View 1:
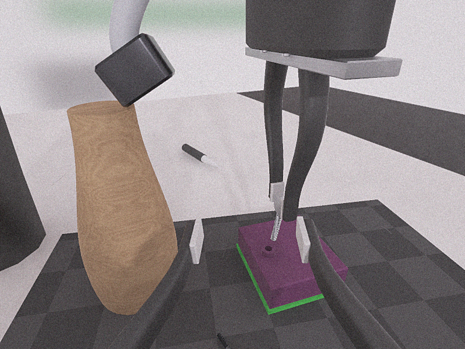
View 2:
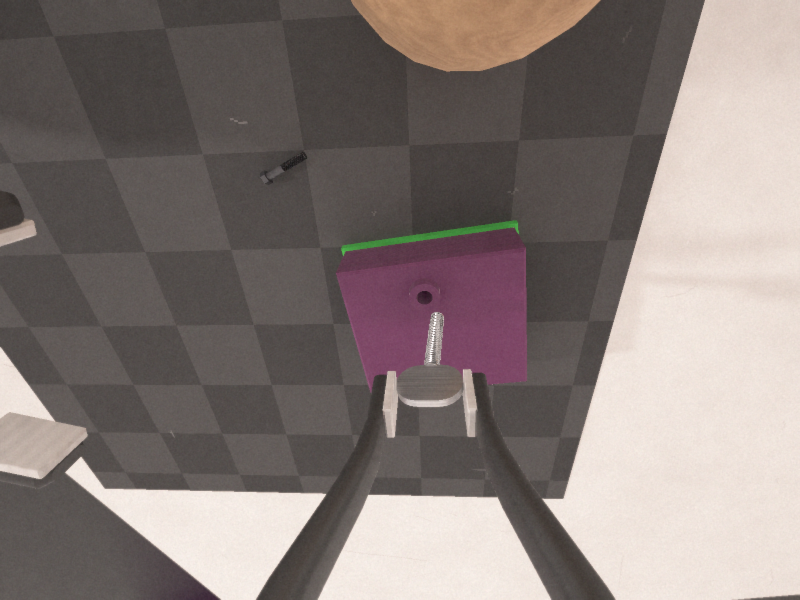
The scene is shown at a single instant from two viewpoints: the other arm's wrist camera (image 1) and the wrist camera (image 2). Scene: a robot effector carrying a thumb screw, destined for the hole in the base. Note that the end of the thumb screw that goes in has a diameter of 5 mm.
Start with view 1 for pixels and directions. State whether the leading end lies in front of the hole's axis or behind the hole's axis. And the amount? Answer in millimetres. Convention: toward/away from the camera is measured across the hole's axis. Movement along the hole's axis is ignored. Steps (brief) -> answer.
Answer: View 1: leading end at (273, 238), hole at (268, 248)
View 2: leading end at (437, 316), hole at (424, 297)
Let g be the gap along the axis, d the offset away from view 1's camera, and s the offset to the right in view 1
s ≈ 3.2 mm
In view 1 it looks 7.9 mm out along the axis: 0.73 g + 0.68 d - 0.01 s = 7.9
In view 2 it looks 4.7 mm across the axis (right is positive): 0.93 d - 0.36 s = 4.7
Solving: g = 5.0 mm, d = 6.3 mm
Answer: 6.3 mm behind

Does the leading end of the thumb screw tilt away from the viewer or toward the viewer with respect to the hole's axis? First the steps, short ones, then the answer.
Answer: If it were straight, the thumb screw would be seen about 49° from end-on
It's seen about 46° from end-on
Its rear end leans 49 - 46 = 3° toward the viewer, so its leading end points away from the viewer
Answer: Away

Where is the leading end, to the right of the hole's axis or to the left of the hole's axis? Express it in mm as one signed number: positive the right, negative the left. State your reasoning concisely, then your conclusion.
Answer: Leading end at (273, 238), hole at (268, 248)
Gap along the axis ≈ 5.0 mm
Pushed straight in, it lands at (273, 243)
Its miss has a component of 4.0 px to the right
Scale that way ≈ 1.26 px/mm
Offset = 4.0 / 1.26 = 3.2 mm
Answer: 3.2

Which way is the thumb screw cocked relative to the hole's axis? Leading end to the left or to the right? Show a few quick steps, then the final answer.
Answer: Leading end at (273, 238)
20 mm back along its center line: (278, 220)
If it were straight, that would be at (275, 218)
The difference has a component of 2.9 px to the right
At about 1.32 px/mm, that's 2.9 / 1.32 = 2.2 mm
Its rear end leans asin(2.2 / 20) = 6° that way, so its leading end points to the left
Answer: Left
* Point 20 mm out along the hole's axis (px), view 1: (270, 228)
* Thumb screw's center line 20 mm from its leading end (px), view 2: (433, 354)
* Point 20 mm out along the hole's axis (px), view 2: (424, 329)
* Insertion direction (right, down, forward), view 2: [0.06, -0.52, 0.85]
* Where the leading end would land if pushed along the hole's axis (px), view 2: (437, 309)

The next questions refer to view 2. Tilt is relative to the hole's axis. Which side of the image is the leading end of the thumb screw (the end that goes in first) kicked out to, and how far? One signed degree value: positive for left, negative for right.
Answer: -6°

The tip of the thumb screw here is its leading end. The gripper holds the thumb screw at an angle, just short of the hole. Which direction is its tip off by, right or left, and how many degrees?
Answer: Right, 6 degrees
